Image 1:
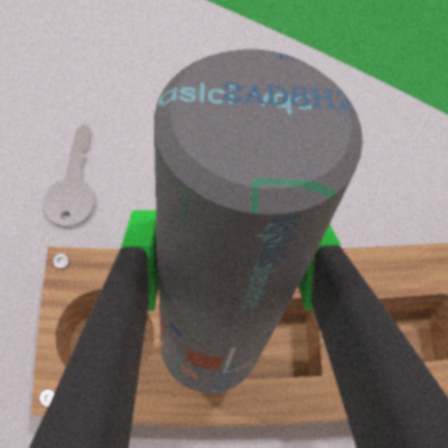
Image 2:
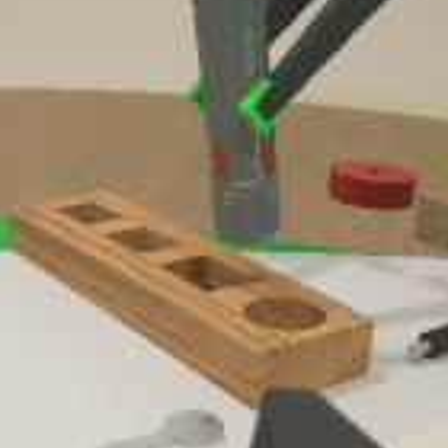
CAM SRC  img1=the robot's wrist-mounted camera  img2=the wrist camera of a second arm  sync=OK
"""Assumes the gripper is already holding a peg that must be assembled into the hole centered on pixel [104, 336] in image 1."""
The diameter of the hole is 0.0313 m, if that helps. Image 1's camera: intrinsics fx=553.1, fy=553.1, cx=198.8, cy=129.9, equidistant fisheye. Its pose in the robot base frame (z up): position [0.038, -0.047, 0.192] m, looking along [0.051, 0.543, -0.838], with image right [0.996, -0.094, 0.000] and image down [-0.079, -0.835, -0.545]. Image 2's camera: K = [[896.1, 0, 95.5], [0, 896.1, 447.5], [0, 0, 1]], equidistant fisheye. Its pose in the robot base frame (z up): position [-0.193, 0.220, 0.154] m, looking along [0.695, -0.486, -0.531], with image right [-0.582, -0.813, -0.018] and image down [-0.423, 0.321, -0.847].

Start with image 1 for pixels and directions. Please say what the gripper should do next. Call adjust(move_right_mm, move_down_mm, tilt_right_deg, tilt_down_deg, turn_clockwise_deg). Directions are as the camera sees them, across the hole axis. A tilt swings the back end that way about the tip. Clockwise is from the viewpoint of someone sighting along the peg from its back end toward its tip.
adjust(-32.0, -7.0, -3, 6, 0)
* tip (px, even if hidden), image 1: [209, 348]
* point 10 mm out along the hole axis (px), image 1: [98, 329]
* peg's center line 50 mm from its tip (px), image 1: [227, 272]
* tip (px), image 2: [248, 233]
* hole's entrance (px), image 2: [284, 313]
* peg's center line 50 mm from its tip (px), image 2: [238, 108]
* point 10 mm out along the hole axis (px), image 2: [286, 288]
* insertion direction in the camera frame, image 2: [0.02, 0.85, 0.53]
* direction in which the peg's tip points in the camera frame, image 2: [0.13, 0.83, 0.53]
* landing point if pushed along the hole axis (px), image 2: [245, 282]
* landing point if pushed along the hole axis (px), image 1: [208, 360]
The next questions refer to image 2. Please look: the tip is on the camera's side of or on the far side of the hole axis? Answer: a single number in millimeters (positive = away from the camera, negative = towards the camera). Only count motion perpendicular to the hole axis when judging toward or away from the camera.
29
